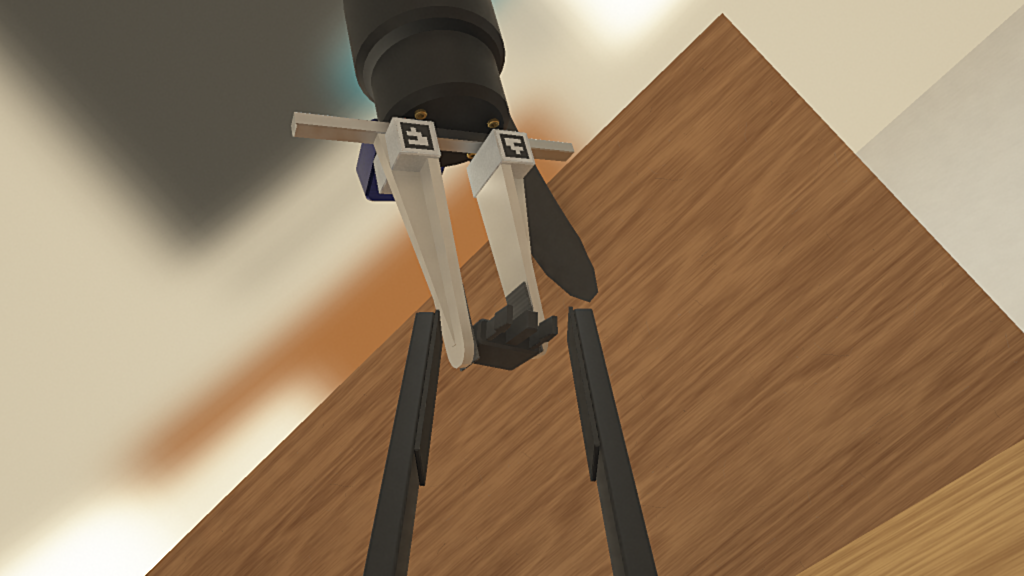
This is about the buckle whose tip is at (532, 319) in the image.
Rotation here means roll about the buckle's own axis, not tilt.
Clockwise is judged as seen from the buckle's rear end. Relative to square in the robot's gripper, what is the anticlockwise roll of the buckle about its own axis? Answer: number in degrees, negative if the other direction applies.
17
